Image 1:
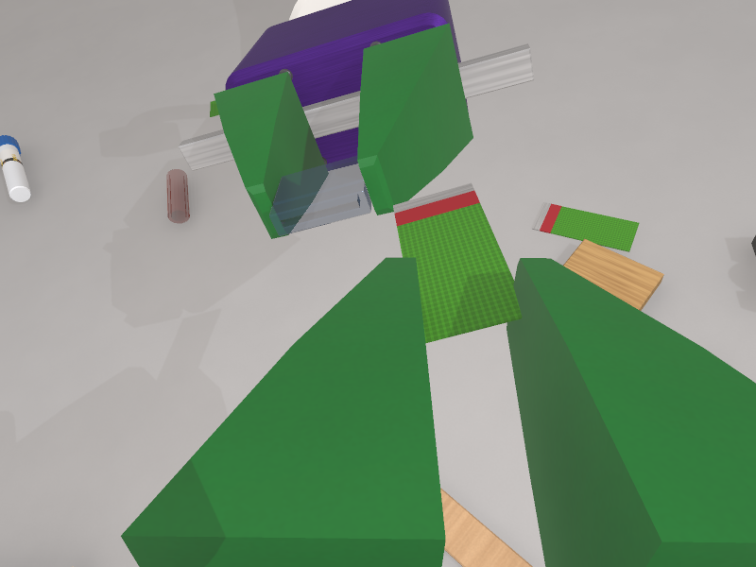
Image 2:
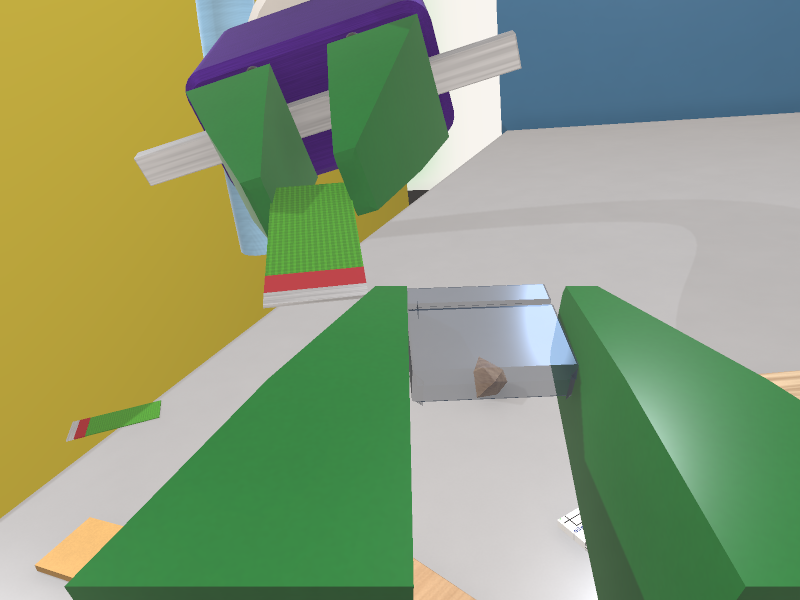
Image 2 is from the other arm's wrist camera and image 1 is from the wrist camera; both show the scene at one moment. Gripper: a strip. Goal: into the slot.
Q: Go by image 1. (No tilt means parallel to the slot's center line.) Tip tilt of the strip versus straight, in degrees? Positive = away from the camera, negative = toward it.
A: +1.5°

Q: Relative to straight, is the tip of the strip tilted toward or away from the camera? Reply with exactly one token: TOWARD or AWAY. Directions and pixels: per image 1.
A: AWAY

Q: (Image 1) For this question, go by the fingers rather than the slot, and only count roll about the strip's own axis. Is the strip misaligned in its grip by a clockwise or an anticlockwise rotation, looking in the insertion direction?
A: Anticlockwise

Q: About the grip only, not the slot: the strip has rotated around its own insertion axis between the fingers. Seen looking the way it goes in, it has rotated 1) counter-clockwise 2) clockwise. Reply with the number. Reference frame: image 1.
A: 1

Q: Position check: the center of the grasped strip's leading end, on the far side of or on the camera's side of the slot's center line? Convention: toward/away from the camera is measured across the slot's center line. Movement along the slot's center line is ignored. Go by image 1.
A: Camera's side

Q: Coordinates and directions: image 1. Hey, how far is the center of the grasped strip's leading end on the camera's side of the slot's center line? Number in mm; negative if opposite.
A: 9

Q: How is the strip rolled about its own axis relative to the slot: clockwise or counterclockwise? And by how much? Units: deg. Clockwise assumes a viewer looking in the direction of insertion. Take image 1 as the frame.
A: 1.0 degrees clockwise

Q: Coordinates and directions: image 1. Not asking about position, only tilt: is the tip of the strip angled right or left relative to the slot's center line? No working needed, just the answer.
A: Left

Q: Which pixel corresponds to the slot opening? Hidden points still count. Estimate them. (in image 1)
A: (319, 214)

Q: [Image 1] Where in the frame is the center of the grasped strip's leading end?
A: (432, 195)

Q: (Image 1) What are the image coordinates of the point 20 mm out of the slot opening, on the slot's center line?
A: (311, 259)

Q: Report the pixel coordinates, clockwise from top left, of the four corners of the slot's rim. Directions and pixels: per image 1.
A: (280, 221), (357, 201), (359, 208), (283, 227)

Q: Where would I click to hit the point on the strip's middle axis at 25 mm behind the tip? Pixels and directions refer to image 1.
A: (448, 250)

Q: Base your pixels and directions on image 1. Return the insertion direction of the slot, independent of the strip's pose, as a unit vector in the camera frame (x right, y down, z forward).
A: [0.01, -0.62, 0.78]

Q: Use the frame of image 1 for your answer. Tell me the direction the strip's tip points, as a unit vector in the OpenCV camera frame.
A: [-0.07, -0.60, 0.79]

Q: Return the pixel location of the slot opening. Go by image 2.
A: (473, 299)

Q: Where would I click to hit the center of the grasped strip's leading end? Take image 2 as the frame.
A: (316, 301)

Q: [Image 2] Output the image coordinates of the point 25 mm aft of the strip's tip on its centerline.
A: (313, 235)

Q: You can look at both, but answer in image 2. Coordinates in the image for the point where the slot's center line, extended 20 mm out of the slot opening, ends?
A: (459, 244)

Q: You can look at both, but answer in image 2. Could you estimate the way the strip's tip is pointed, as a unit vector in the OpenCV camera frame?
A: [0.14, 0.60, -0.79]

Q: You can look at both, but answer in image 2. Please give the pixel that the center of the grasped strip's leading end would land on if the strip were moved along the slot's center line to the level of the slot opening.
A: (315, 310)

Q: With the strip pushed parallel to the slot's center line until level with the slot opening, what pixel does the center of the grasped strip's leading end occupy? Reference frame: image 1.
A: (431, 189)
